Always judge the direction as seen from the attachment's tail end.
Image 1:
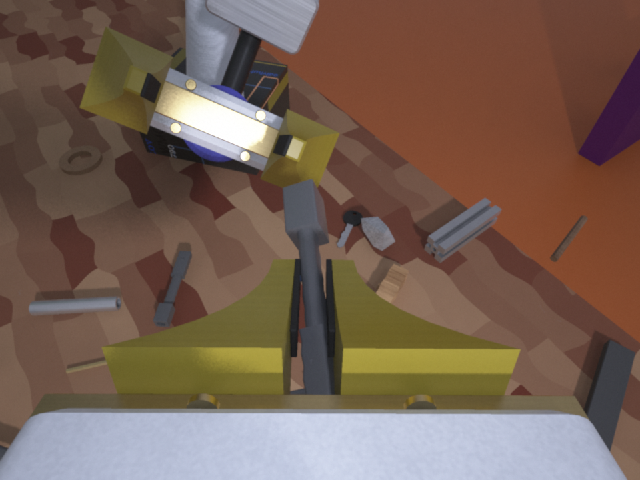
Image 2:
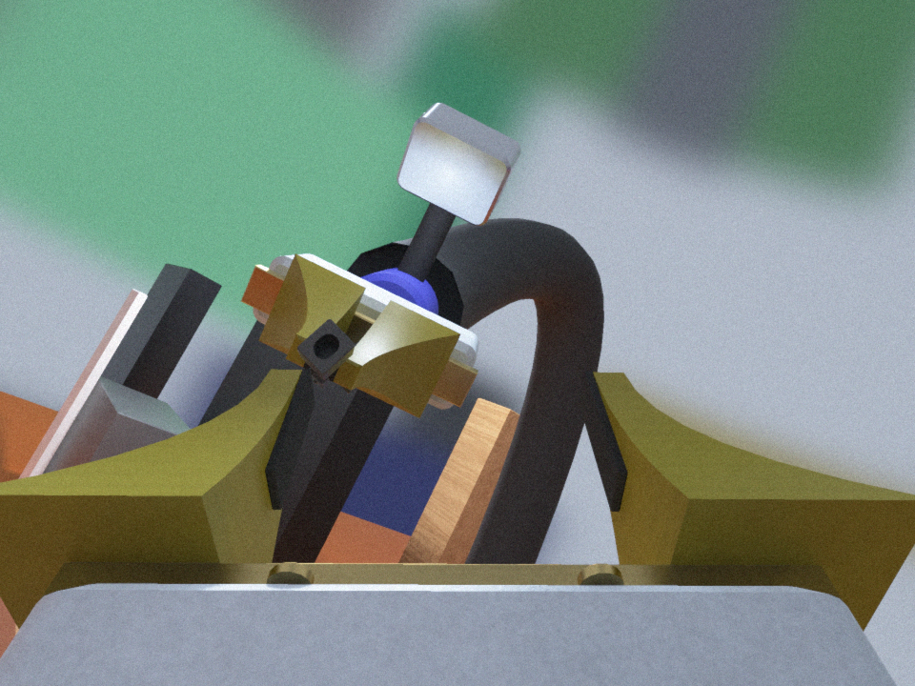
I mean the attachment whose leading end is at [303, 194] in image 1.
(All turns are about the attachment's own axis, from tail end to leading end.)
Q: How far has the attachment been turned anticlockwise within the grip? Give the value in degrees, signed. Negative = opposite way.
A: +20
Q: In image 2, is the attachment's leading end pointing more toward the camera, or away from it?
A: toward
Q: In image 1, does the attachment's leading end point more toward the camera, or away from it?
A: away
